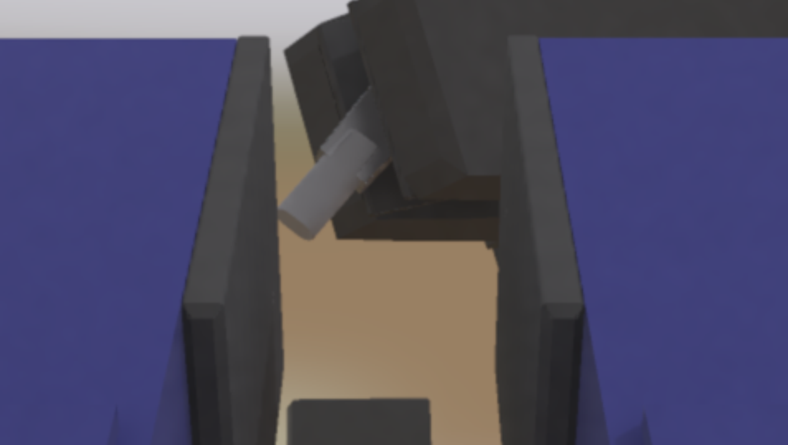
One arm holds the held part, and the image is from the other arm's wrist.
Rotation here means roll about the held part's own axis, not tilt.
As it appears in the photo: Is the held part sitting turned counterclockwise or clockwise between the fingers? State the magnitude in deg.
counterclockwise, 19.2 deg

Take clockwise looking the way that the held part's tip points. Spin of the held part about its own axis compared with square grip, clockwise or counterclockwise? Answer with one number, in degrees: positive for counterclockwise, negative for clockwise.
-19.2

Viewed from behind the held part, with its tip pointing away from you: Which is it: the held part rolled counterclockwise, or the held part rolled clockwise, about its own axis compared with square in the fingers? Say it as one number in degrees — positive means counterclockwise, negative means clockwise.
-19.2

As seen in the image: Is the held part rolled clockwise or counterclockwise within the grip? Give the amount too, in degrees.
counterclockwise, 19.2 deg

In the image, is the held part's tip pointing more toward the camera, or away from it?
toward
